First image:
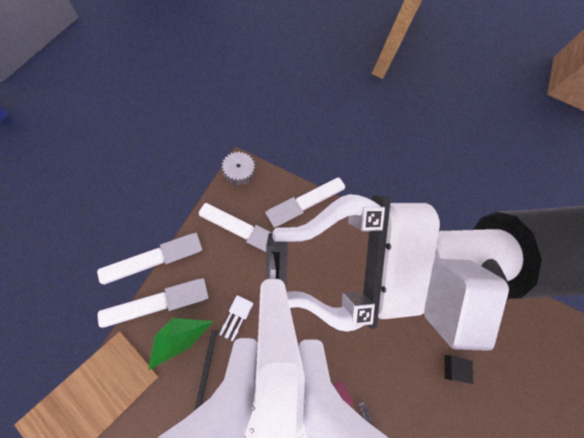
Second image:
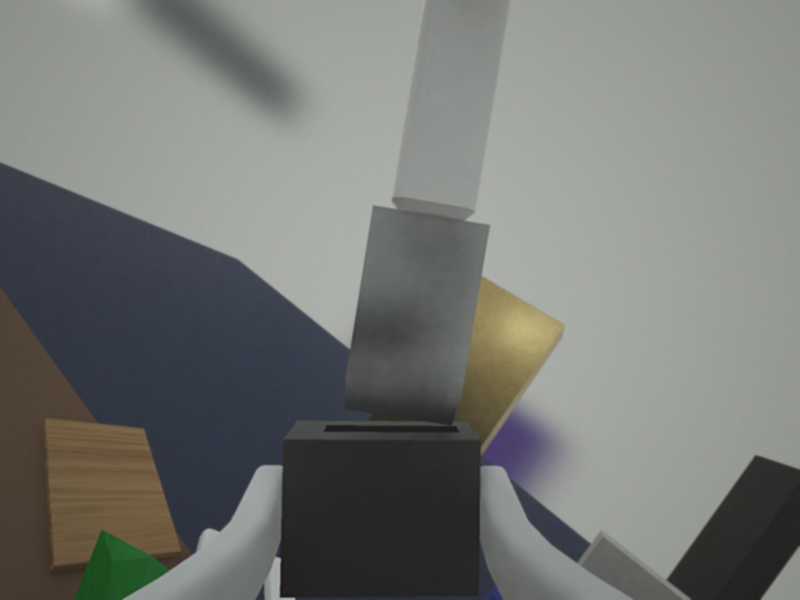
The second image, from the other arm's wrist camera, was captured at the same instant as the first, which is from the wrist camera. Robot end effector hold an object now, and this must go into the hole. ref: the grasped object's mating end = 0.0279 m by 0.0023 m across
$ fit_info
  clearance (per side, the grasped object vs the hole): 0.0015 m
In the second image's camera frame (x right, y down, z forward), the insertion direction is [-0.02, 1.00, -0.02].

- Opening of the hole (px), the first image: (275, 273)
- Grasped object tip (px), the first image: (270, 272)
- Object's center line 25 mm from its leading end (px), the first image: (271, 283)
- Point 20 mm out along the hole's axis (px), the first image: (274, 287)
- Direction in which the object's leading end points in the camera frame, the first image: [-0.09, -0.07, 0.99]
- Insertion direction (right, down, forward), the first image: [-0.02, -0.21, 0.98]
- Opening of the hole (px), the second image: (391, 428)
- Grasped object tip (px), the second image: (398, 416)
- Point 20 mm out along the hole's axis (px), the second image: (393, 342)
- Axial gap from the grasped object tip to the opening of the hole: 2.0 mm
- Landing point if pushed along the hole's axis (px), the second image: (398, 425)
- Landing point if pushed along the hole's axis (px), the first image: (270, 271)
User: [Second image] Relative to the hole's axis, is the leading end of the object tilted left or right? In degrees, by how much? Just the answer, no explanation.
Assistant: 8° left
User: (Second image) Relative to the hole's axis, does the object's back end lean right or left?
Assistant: Right
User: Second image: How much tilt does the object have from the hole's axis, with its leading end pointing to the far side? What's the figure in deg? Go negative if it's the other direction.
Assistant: +3
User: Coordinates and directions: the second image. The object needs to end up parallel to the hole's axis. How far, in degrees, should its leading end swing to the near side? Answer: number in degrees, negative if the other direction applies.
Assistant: +3
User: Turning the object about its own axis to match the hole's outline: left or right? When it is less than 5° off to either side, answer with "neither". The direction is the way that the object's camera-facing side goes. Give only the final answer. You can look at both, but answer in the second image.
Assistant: neither
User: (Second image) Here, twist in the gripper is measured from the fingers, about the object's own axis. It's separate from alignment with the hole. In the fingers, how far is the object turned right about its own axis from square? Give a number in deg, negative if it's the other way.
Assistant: 0
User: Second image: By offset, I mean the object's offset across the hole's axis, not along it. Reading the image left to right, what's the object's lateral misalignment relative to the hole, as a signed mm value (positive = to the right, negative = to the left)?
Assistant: +1.5 mm
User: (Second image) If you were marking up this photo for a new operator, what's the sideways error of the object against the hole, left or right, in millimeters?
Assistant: Right, 1.5 mm
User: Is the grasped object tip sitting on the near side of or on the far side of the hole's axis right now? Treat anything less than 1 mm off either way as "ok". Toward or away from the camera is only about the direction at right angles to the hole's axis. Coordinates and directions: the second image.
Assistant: Far side
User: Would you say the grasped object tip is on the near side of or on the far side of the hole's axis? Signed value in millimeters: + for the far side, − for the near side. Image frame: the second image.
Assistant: +3.0
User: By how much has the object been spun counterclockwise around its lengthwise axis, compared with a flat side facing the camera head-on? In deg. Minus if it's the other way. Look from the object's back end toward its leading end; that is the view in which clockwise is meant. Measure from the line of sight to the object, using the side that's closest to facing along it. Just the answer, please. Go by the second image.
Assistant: +5
